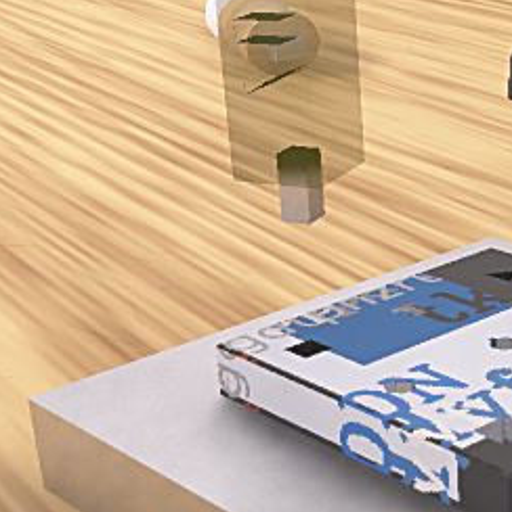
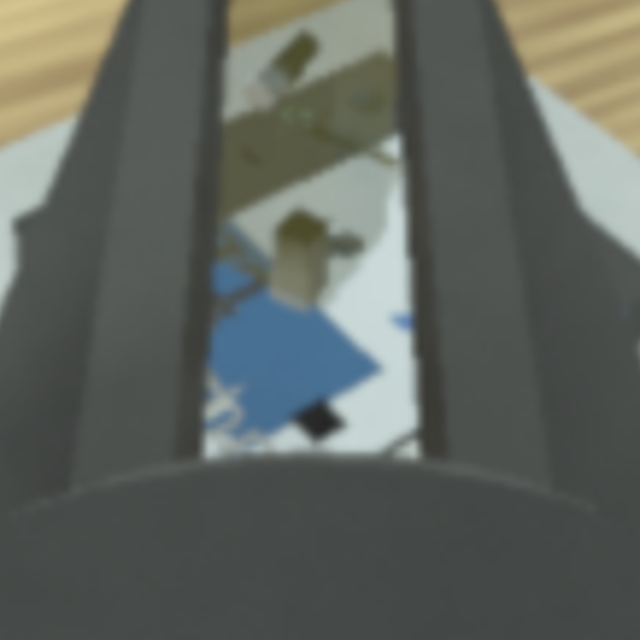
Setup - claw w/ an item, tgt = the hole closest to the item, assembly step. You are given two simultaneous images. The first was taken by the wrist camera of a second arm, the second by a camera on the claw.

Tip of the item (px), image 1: (303, 218)
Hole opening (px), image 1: (308, 348)
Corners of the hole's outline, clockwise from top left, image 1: (283, 349), (310, 339), (332, 348), (305, 358)
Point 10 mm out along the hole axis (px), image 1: (303, 286)
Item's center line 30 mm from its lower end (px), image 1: (286, 8)
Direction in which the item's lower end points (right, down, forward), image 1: [0.04, 0.89, 0.46]
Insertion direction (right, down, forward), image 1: [0.04, 0.89, 0.46]
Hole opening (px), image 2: (319, 421)
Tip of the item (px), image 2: (299, 293)
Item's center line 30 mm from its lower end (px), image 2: (306, 83)
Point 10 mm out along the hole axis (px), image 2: (321, 360)
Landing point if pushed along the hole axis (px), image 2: (294, 414)
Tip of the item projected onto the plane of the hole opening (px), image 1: (313, 341)
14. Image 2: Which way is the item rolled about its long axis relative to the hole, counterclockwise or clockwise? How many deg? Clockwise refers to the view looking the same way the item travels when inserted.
Hard to tell from this view: probably between 4° clockwise and 31° counterclockwise. A closer look or another angle would help.
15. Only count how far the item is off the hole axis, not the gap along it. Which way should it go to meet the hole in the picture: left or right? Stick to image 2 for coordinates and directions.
Right
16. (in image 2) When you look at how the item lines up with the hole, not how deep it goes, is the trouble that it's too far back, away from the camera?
Yes
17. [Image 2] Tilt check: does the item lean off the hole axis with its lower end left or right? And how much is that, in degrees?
0°
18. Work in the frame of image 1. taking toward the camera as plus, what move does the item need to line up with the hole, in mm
+2.9 mm
